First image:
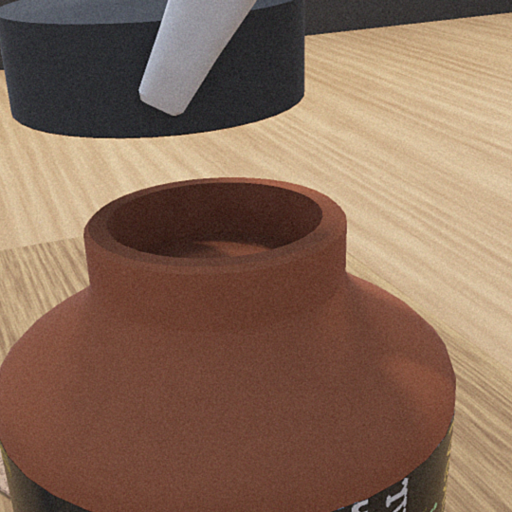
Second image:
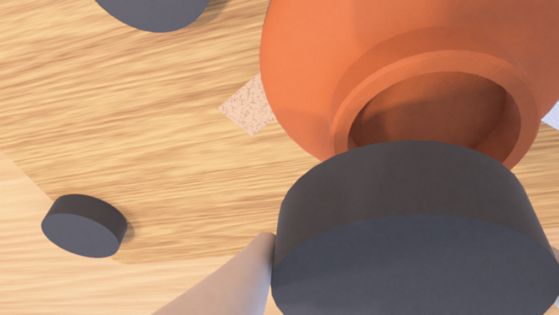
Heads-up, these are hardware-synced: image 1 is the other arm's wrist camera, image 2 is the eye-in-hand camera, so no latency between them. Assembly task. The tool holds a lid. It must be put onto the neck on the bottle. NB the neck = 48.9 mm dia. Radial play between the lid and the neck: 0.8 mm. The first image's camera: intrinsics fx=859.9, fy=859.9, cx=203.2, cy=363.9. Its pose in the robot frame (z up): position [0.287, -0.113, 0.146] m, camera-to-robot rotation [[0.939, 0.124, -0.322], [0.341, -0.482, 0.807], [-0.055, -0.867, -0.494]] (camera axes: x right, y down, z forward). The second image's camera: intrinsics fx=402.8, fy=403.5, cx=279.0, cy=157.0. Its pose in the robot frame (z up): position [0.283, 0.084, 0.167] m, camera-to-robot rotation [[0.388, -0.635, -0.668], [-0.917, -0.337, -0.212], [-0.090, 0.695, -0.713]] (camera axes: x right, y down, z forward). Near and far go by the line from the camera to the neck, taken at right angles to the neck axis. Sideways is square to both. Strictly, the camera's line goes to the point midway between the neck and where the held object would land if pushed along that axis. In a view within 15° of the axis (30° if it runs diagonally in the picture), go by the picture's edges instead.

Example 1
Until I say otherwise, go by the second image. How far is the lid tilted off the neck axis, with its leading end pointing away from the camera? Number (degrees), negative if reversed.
0
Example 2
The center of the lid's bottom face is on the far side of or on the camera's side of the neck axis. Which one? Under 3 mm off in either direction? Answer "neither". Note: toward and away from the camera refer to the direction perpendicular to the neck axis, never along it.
far side
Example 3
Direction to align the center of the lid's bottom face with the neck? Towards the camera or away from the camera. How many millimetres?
5 mm towards
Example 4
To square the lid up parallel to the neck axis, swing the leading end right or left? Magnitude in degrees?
0°
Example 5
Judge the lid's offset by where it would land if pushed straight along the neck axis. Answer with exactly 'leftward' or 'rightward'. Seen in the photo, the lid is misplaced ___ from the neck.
leftward
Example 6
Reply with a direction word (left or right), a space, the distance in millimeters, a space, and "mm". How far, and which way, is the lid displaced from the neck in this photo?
left 11 mm
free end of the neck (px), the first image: (214,216)
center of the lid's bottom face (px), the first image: (158,99)
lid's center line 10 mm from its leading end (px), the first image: (153,42)
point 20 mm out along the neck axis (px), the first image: (208,107)
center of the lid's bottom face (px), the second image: (395,227)
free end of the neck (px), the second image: (430,142)
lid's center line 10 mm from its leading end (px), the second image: (401,266)
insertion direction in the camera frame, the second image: [0.09, -0.70, 0.71]
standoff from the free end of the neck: 20 mm
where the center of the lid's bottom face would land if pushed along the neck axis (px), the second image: (386,164)
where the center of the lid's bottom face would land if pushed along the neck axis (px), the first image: (166,203)
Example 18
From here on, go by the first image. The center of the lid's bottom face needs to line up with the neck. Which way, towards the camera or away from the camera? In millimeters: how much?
9 mm towards
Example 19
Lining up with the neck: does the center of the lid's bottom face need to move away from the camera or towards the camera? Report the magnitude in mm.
9 mm towards
